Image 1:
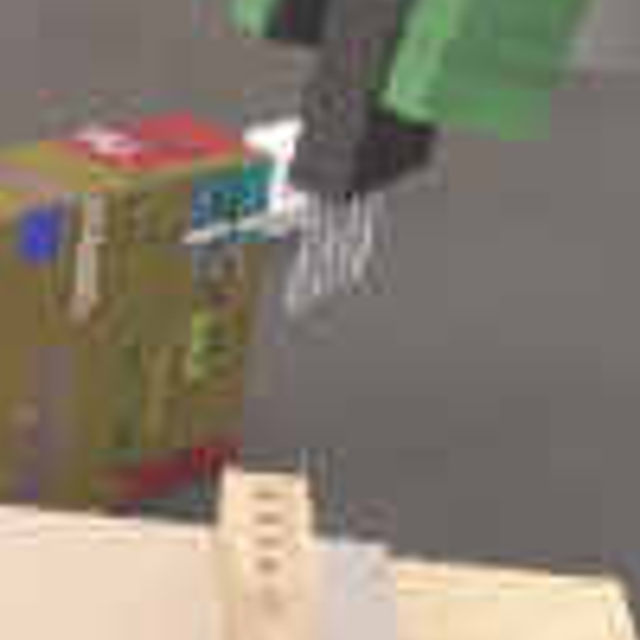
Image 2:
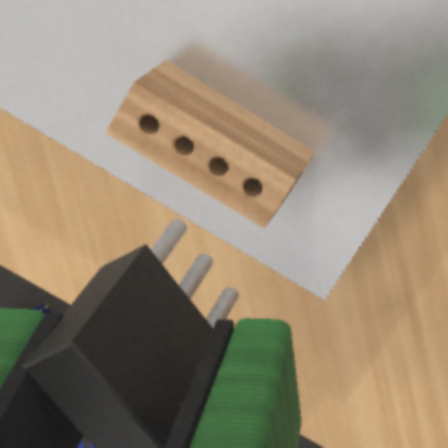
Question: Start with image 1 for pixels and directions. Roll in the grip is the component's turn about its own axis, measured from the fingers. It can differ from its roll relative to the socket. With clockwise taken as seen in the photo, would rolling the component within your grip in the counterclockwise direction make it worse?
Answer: Yes

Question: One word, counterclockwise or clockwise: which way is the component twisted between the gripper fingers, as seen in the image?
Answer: counterclockwise

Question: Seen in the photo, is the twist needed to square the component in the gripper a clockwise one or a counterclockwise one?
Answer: It's a clockwise twist.

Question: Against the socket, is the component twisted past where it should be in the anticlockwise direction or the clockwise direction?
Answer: clockwise

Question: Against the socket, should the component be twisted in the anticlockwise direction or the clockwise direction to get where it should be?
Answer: anticlockwise

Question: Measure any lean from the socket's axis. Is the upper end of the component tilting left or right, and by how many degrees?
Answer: Right, 7 degrees

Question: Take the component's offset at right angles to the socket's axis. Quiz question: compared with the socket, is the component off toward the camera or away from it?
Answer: Away from it

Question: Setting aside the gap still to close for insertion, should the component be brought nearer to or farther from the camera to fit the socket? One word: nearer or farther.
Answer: nearer

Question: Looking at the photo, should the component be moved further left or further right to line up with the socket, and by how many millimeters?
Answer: Further left, 2 mm

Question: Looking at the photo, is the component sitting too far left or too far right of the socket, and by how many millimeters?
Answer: Too far right, 2 mm

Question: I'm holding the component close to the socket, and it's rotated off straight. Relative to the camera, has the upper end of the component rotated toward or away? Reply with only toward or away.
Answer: away

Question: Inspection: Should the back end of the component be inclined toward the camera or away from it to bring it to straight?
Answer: The back end should be inclined 3° toward the camera.

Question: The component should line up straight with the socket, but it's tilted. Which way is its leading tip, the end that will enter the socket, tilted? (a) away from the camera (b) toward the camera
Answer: b
